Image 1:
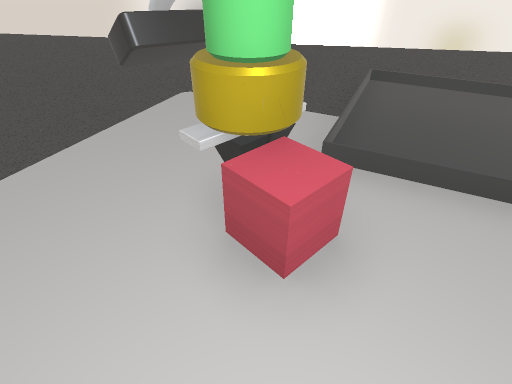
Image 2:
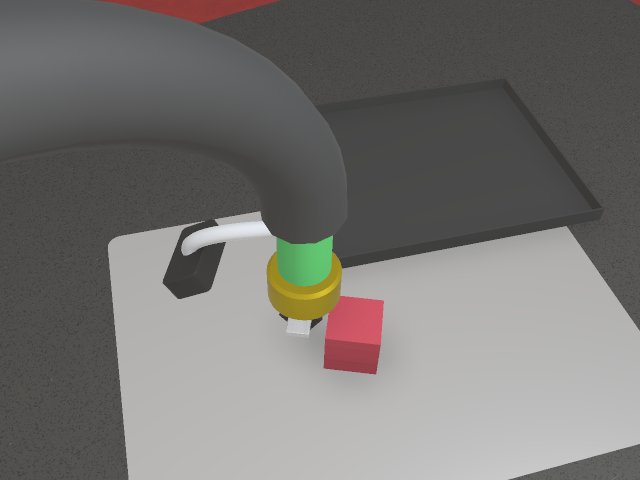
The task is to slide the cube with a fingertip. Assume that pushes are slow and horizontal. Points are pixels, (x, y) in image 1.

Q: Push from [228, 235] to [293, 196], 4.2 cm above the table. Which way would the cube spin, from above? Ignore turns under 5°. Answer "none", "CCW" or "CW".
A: CCW
